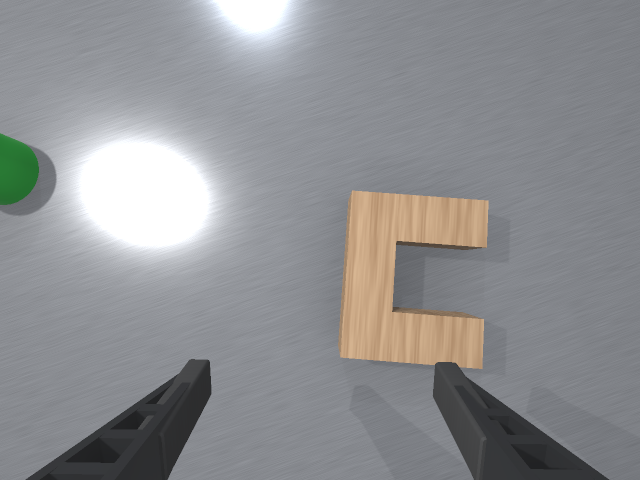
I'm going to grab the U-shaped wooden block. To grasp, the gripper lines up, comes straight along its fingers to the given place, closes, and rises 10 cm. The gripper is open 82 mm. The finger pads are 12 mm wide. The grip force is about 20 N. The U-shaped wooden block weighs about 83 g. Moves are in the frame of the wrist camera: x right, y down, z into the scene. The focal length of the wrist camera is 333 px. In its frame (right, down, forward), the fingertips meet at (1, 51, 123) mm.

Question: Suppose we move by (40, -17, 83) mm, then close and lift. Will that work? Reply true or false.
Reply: false

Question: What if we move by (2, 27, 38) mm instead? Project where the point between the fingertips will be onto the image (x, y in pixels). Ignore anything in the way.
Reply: (324, 401)

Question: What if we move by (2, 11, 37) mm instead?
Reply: (326, 369)

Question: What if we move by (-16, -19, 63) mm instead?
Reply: (293, 298)

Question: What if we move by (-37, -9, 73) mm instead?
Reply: (257, 311)

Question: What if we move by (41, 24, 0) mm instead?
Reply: (434, 443)

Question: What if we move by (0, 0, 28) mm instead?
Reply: (321, 352)

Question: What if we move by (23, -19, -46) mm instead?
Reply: (424, 380)
